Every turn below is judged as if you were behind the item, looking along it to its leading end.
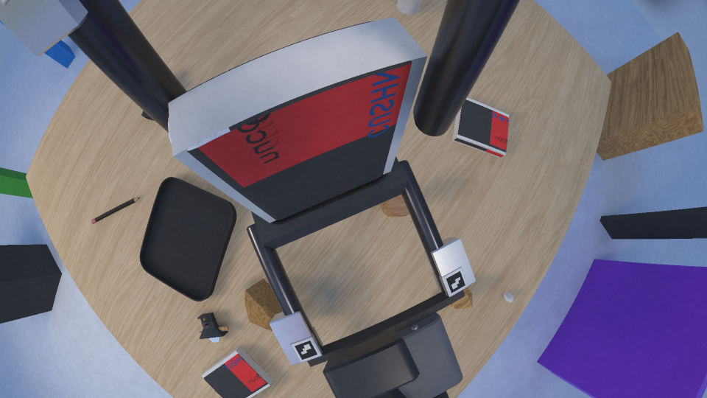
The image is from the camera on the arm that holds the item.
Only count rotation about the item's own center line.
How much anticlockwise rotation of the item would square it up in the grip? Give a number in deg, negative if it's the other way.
-23
